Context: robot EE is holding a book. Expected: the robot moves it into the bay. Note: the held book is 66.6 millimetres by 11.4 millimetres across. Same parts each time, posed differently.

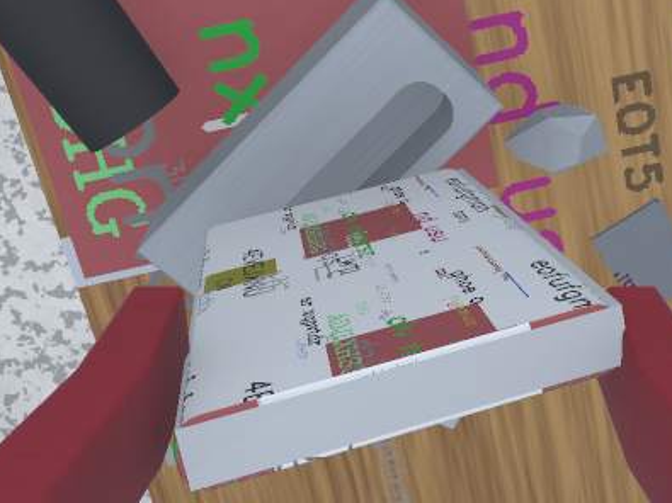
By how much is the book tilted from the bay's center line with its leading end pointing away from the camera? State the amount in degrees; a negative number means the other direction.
7
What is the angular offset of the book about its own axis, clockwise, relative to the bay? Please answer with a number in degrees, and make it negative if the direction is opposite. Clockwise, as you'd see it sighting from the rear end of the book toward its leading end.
35

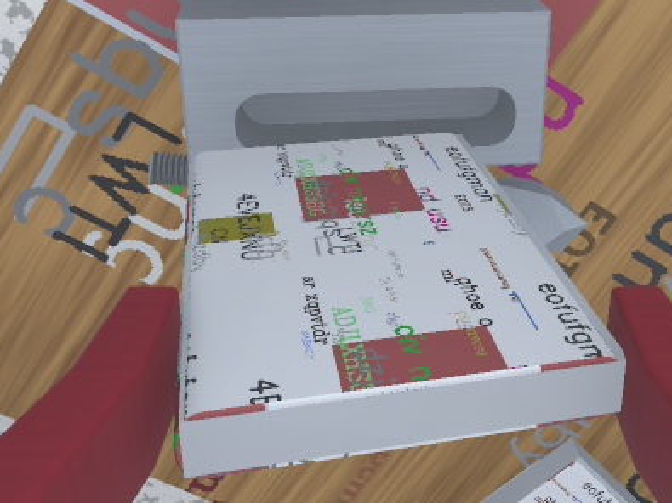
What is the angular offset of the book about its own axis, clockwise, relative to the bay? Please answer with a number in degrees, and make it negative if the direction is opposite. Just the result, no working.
0
